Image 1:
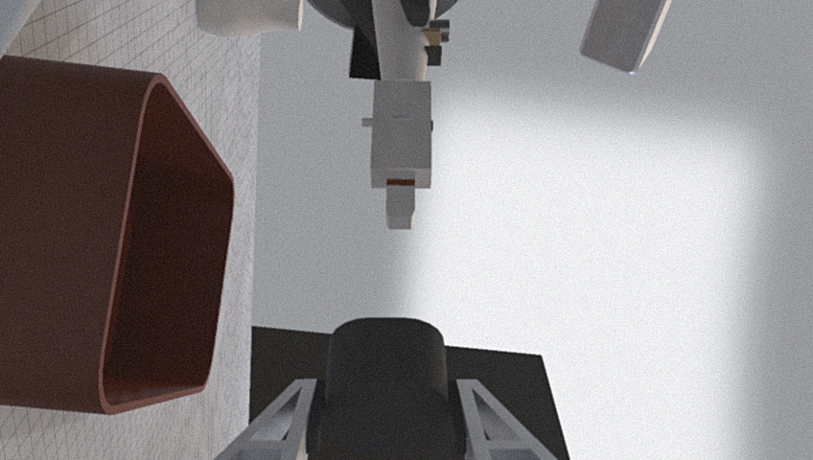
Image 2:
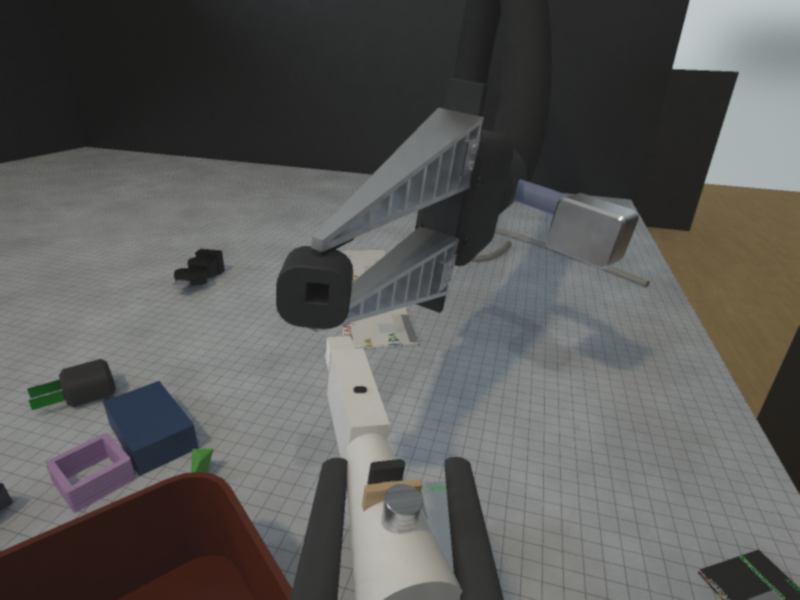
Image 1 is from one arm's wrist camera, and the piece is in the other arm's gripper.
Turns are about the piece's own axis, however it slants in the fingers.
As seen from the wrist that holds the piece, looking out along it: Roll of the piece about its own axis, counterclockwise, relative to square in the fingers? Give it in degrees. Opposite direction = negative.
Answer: -8
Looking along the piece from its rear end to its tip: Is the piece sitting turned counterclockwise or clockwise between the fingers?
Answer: clockwise
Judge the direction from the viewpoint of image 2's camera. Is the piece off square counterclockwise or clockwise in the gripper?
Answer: clockwise
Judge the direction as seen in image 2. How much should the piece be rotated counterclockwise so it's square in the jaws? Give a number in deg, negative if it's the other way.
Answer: 8
